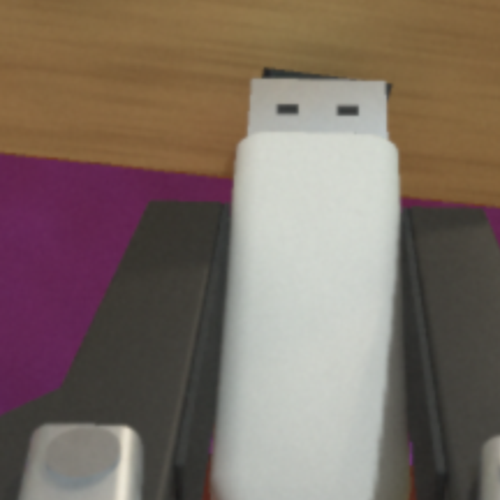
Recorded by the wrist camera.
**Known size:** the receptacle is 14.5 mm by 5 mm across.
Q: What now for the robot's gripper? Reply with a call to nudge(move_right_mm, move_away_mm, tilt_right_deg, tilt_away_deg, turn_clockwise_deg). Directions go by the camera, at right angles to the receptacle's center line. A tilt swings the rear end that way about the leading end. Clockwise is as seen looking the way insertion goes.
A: nudge(0.5, 2.4, 11, -16, 13)

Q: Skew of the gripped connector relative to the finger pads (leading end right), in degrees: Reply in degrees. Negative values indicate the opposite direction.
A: 0
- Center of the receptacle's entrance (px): (324, 94)
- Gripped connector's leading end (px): (318, 91)
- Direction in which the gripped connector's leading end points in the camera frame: [0.02, -0.74, 0.67]
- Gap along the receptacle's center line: 3 mm
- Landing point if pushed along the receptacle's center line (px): (315, 77)
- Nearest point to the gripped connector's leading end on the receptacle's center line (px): (327, 108)
